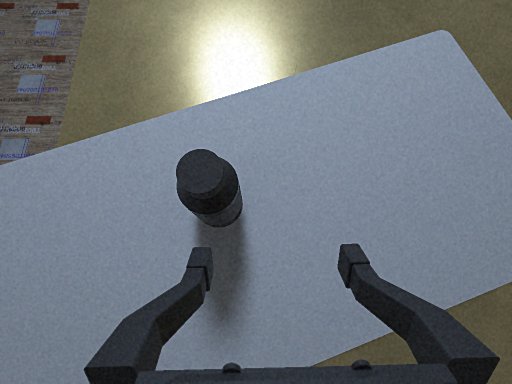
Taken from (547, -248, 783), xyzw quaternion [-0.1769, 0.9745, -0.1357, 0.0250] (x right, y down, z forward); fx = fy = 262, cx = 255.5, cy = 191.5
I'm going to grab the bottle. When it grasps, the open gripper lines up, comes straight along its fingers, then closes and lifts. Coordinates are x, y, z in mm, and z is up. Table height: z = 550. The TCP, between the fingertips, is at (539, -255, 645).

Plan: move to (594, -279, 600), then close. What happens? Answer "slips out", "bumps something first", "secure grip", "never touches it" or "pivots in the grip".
secure grip

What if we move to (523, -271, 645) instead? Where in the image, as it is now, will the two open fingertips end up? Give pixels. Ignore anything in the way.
(253, 241) and (376, 238)

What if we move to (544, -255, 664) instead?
(196, 254) and (341, 251)
